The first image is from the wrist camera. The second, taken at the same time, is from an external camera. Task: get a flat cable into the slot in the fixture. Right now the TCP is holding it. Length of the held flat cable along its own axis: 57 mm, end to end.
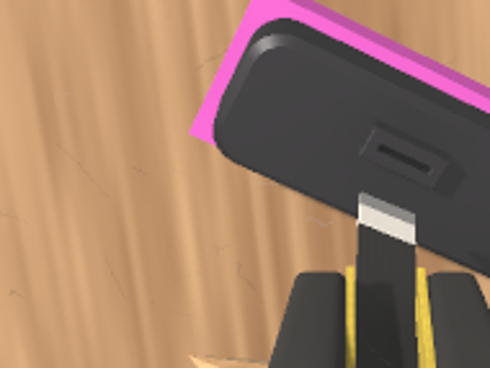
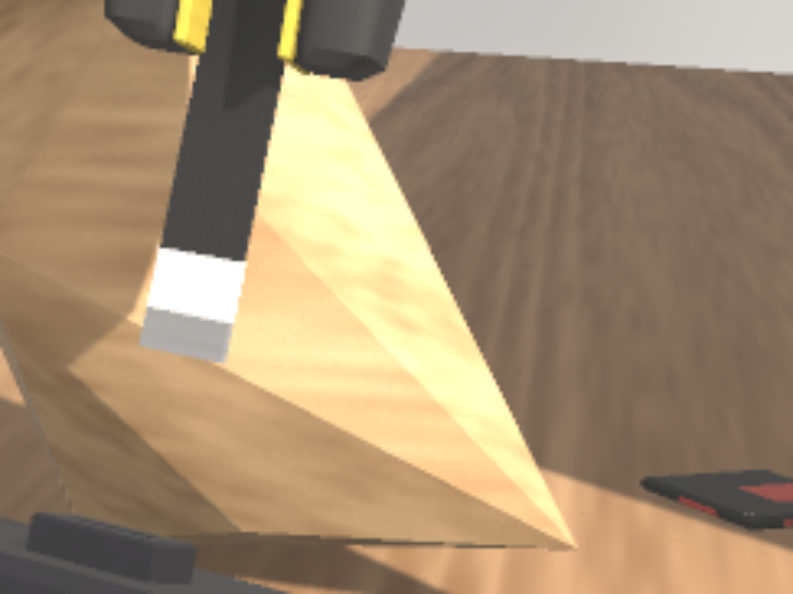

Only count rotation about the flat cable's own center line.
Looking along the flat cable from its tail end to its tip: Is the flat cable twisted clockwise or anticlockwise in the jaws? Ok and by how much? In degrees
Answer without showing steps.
Clockwise, 24°
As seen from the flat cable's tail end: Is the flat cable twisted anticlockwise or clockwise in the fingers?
Clockwise
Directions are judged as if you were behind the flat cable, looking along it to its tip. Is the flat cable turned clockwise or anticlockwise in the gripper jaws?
Clockwise
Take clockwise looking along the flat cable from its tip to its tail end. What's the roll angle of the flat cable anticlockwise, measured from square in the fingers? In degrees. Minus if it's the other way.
24
